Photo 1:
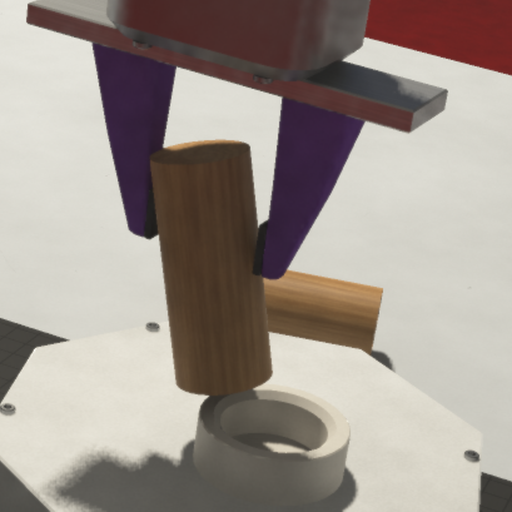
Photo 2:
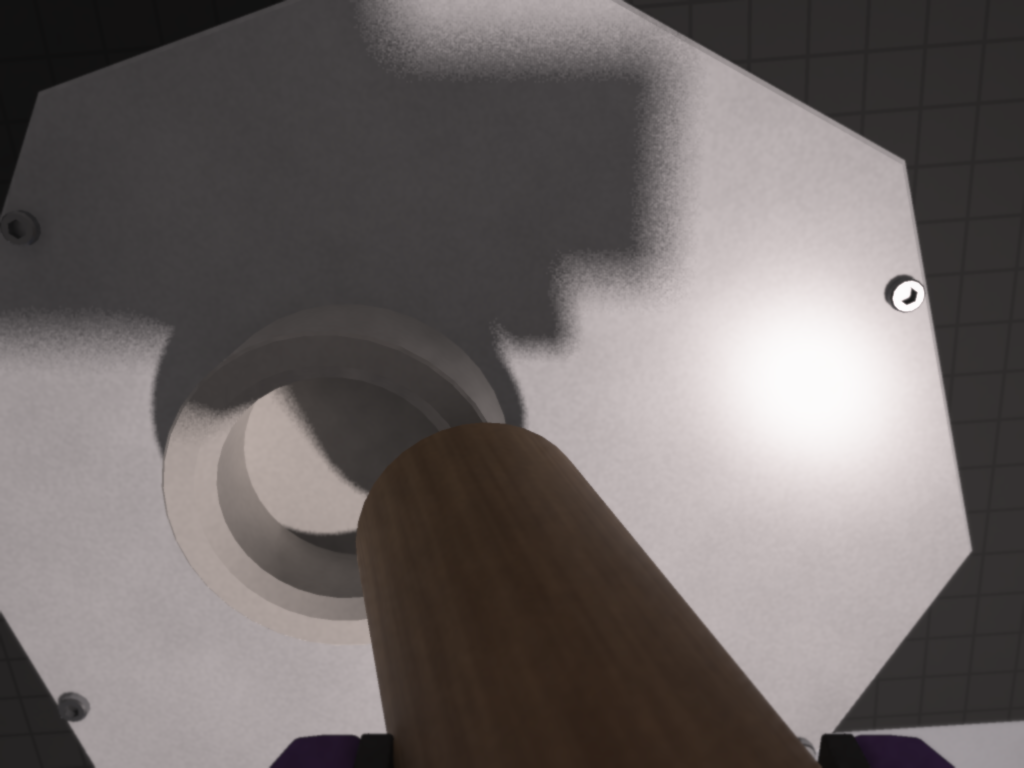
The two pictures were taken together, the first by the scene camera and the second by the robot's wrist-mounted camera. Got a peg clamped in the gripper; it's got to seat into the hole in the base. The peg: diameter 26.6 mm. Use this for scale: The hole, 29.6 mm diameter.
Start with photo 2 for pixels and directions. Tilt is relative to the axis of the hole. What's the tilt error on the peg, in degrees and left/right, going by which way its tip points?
14° left

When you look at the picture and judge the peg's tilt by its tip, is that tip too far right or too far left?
The tip is too far left.

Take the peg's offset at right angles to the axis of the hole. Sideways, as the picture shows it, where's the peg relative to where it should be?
Too far right
